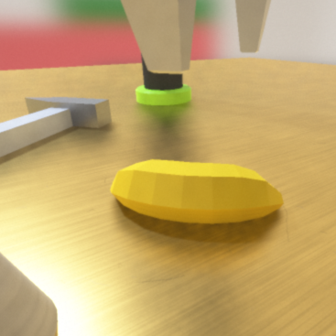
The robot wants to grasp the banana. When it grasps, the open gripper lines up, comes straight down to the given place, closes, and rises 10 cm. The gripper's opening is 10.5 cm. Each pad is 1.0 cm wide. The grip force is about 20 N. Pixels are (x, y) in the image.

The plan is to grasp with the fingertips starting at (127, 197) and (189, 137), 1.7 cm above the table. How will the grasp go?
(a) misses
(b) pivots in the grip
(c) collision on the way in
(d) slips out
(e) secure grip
d
